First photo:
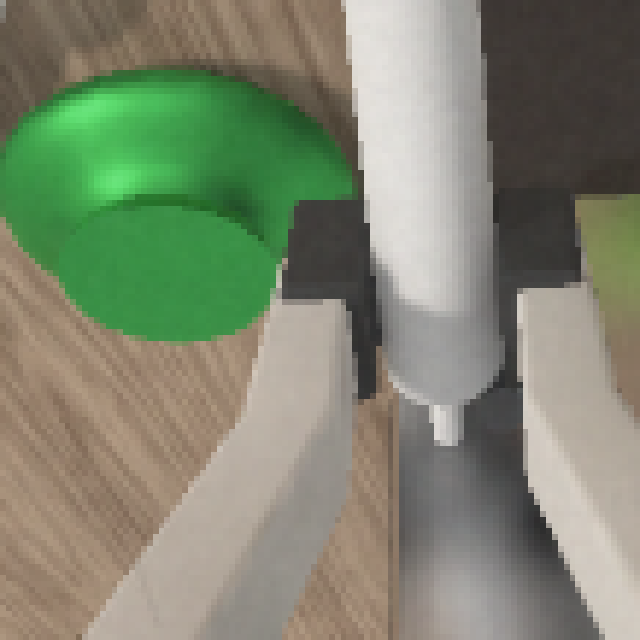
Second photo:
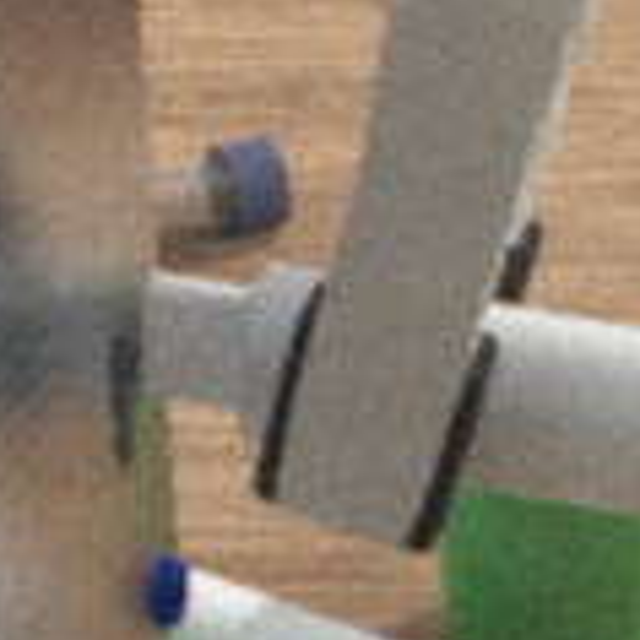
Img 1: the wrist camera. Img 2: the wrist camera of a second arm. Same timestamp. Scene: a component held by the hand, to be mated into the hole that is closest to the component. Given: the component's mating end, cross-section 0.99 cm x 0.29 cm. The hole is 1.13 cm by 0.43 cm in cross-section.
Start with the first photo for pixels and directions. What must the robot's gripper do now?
Tilt the component's tail end 6° towards the camera, pivoting on its tip. Shift the component 6 mm right and 3 mm away from the camera. Then guide it straight in.
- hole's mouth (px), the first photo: (500, 385)
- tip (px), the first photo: (448, 408)
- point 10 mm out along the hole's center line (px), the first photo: (495, 327)
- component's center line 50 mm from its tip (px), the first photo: (412, 13)
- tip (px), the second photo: (148, 334)
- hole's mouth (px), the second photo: (121, 401)
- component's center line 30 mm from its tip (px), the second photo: (547, 406)
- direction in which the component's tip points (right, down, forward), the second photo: [-0.96, -0.16, 0.22]
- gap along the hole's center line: 1 mm
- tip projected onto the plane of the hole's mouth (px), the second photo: (141, 333)
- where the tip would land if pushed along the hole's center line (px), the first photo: (449, 411)
